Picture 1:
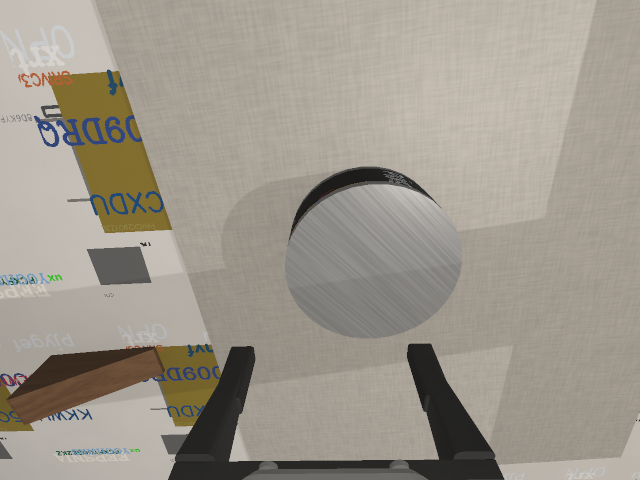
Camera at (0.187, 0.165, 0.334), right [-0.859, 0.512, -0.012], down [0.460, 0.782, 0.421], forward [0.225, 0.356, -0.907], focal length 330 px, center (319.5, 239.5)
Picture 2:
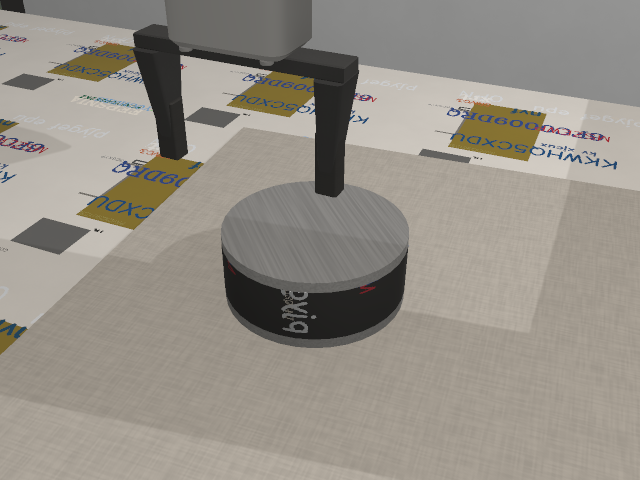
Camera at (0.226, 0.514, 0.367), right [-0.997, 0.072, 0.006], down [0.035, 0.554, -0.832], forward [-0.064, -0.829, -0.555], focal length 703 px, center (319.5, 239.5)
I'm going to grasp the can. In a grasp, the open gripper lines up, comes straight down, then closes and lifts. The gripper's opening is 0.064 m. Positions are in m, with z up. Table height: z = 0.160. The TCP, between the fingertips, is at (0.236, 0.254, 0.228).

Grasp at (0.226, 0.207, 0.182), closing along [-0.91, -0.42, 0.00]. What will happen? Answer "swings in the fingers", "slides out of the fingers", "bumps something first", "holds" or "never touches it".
slides out of the fingers
